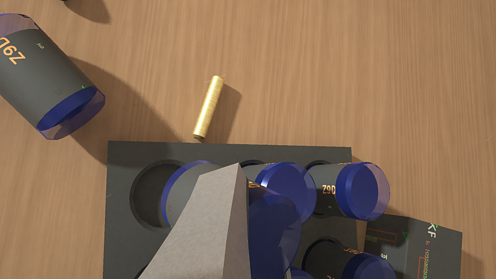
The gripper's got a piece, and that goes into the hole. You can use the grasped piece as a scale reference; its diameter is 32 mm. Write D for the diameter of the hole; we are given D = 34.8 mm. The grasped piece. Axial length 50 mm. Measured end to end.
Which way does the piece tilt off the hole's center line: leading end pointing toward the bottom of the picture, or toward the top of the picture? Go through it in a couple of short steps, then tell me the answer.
Leading end at (194, 194)
30 mm back along its center line: (233, 222)
If it were straight, that would be at (215, 199)
The difference has a component of 24.3 px toward the bottom of the picture
At about 2.93 px/mm, that's 24.3 / 2.93 = 8.3 mm
Its rear end leans asin(8.3 / 30) = 16° that way, so its leading end points toward the top of the picture
Answer: Up

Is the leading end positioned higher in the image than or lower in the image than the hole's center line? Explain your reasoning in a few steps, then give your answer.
Leading end at (194, 194), hole at (168, 195)
Gap along the axis ≈ 33.7 mm
Pushed straight in, it lands at (180, 191)
Its miss has a component of 3.8 px toward the top of the picture
Scale that way ≈ 1.9 px/mm
Offset = 3.8 / 1.9 = 2.0 mm
Answer: Higher

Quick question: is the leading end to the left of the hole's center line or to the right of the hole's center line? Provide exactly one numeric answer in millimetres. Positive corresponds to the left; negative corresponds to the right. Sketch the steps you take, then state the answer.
Leading end at (194, 194), hole at (168, 195)
Gap along the axis ≈ 33.7 mm
Pushed straight in, it lands at (180, 191)
Its miss has a component of 11.3 px to the right
Scale that way ≈ 1.9 px/mm
Offset = 11.3 / 1.9 = 5.9 mm
Answer: -5.9

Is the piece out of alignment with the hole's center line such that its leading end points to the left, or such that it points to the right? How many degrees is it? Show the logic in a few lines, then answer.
Leading end at (194, 194)
30 mm back along its center line: (233, 222)
If it were straight, that would be at (215, 199)
The difference has a component of 19.7 px to the right
At about 2.71 px/mm, that's 19.7 / 2.71 = 7.3 mm
Its rear end leans asin(7.3 / 30) = 14° that way, so its leading end points to the left
Answer: Left, 14°
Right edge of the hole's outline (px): (200, 195)
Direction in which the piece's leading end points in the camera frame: [-0.60, -0.17, 0.78]
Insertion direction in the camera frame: [-0.40, 0.12, 0.91]
